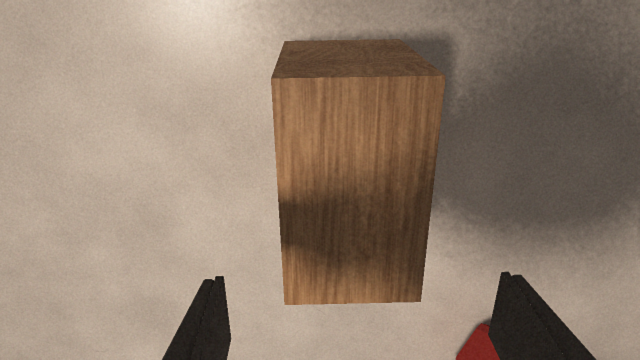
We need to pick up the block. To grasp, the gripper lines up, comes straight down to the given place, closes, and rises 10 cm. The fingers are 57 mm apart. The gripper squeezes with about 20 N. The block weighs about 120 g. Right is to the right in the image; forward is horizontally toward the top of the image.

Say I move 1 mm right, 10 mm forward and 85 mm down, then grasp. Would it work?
Yes.
